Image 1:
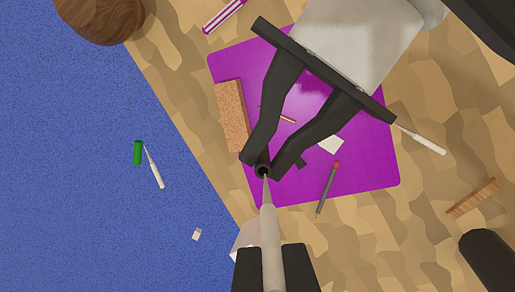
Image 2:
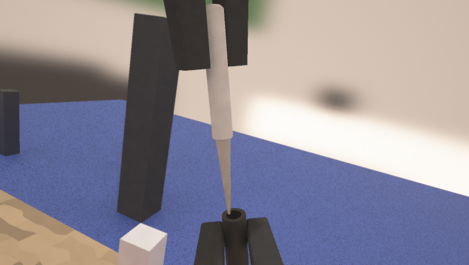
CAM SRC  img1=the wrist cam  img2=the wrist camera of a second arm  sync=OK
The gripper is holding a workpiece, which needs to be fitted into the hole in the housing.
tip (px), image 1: (264, 174)
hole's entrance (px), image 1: (263, 171)
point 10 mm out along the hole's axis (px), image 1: (263, 180)
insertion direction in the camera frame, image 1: [-0.02, -0.42, 0.91]
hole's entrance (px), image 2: (233, 214)
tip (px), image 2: (229, 213)
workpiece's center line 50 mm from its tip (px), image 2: (219, 96)
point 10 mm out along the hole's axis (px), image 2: (232, 193)
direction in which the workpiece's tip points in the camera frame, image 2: [0.07, 0.96, 0.27]
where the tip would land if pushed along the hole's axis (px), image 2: (229, 213)
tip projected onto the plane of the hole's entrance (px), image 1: (264, 174)
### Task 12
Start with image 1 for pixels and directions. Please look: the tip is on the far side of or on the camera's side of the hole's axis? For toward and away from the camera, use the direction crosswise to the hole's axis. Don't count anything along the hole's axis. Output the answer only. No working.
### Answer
far side
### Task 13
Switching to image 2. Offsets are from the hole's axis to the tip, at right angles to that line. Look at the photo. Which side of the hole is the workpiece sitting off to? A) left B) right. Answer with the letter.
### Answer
A
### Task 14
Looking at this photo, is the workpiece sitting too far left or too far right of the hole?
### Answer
It's sitting too far left.
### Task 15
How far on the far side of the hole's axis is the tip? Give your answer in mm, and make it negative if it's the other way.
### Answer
1
